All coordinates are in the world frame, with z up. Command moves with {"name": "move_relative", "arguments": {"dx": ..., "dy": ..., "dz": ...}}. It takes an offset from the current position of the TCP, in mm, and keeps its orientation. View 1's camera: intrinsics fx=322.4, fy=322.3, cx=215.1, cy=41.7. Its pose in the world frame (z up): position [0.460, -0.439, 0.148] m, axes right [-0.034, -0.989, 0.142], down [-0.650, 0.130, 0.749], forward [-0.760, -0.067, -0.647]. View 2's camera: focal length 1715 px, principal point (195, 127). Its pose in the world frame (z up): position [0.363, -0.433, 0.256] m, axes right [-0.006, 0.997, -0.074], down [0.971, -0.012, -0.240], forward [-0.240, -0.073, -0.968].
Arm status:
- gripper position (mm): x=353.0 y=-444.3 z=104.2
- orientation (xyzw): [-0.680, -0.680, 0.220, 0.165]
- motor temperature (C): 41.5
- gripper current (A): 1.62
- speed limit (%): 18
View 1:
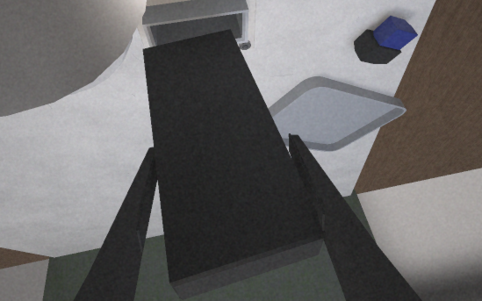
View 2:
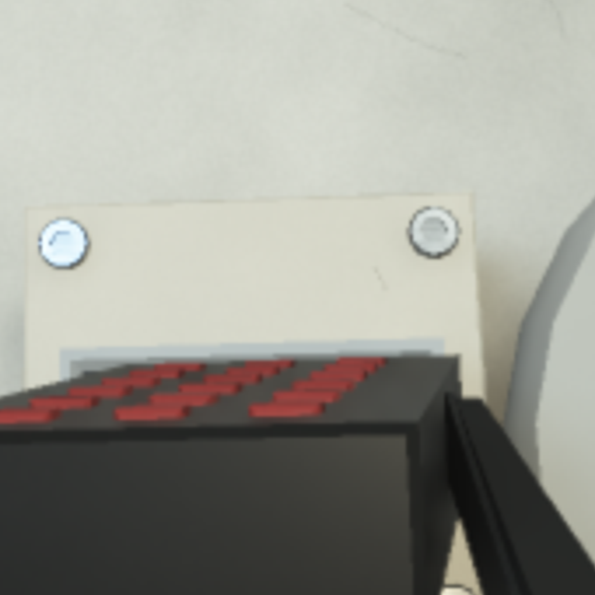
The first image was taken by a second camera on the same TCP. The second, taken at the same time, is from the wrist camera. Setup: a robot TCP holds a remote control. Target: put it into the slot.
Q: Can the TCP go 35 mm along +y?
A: {"name": "move_relative", "arguments": {"dx": 0.0, "dy": 35.0, "dz": 0.0}}

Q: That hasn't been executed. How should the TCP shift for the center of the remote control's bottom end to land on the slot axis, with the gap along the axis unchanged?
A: {"name": "move_relative", "arguments": {"dx": 1.2, "dy": -5.1, "dz": 0.0}}
